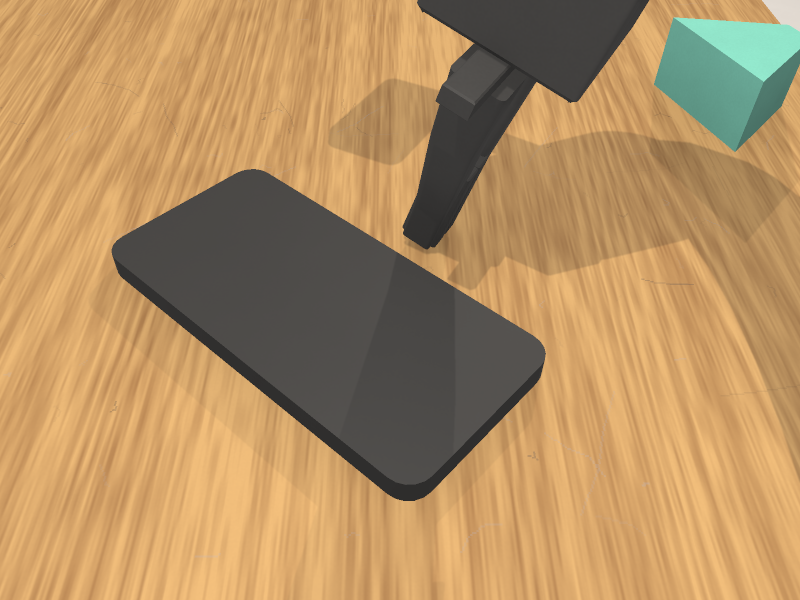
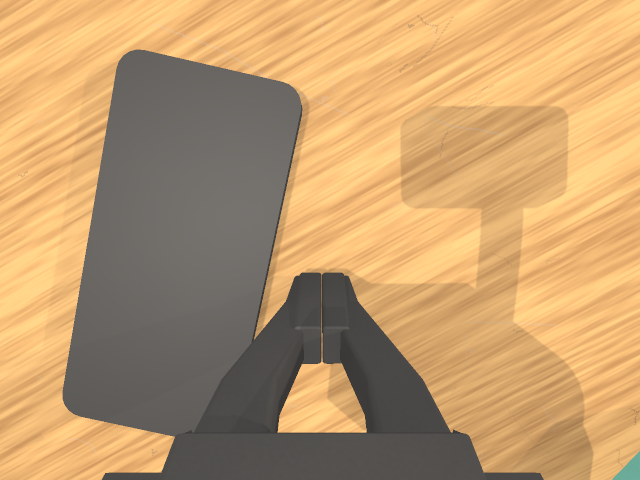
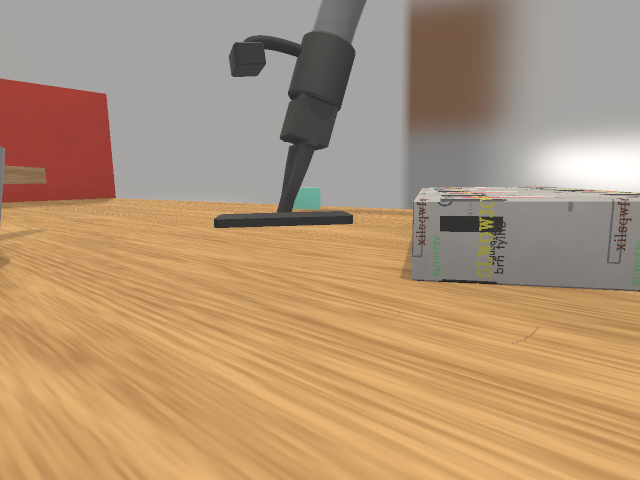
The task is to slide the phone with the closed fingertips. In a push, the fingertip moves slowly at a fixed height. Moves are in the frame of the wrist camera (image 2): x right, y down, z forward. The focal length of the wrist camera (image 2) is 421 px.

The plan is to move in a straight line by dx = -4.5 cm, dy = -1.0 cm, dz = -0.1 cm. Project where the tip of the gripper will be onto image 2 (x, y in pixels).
(204, 262)

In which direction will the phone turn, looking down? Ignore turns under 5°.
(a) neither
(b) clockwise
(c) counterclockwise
a
